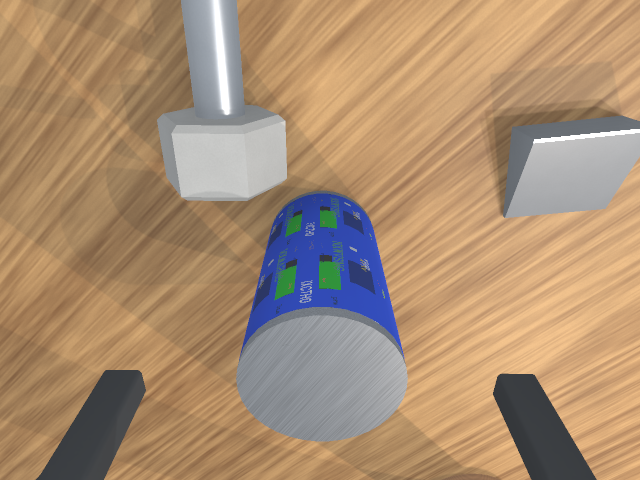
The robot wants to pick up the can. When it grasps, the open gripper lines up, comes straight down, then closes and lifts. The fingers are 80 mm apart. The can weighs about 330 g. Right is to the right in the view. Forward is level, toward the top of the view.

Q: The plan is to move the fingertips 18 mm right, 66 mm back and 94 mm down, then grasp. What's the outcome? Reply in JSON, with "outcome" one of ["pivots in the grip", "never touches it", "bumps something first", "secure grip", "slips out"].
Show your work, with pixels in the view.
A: Open fingertips: (276, 336) and (438, 338)
Their height above the table: 77 mm
Way in: a finger hits the can at (264, 414).
Answer: {"outcome": "bumps something first"}

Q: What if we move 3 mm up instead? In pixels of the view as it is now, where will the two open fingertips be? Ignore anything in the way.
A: (139, 391) and (499, 394)

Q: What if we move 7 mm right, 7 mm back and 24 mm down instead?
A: (204, 334) and (484, 337)

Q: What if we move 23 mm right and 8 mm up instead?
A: (239, 408) and (616, 412)
